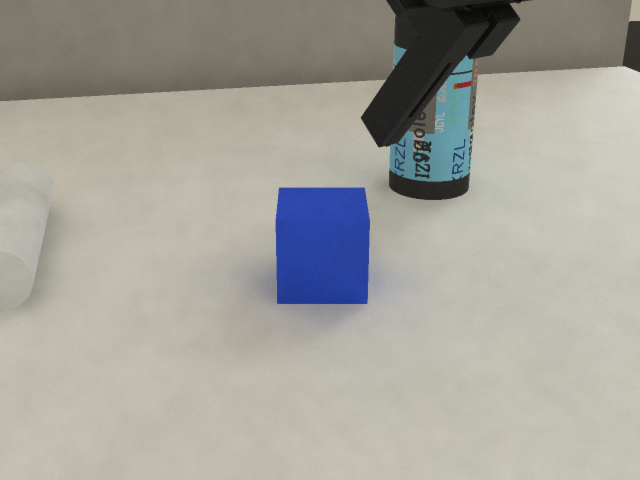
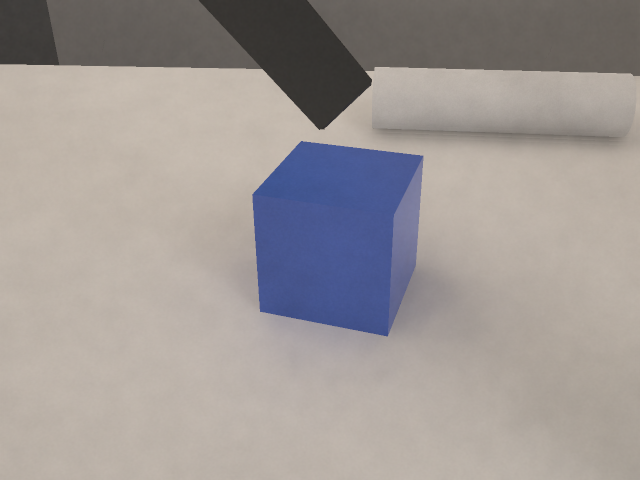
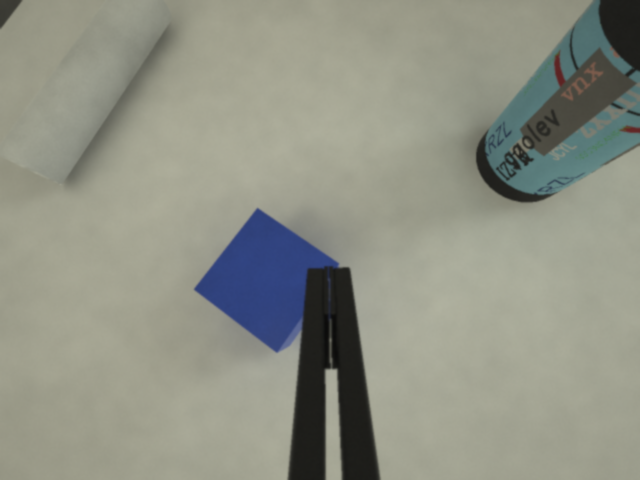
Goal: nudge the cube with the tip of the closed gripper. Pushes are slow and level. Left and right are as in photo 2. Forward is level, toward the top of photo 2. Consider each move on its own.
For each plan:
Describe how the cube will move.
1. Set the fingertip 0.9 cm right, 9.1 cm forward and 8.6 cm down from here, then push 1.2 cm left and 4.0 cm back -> It slides, and turns counterclockwise by about 35° (seen from above).
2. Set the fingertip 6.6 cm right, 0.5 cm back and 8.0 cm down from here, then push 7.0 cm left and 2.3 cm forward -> It slides, and turns clockwise by about 55° (seen from above).
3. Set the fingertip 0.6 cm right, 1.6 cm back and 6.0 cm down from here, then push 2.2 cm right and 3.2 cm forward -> It slides, and turns counterclockwise by about 35° (seen from above).
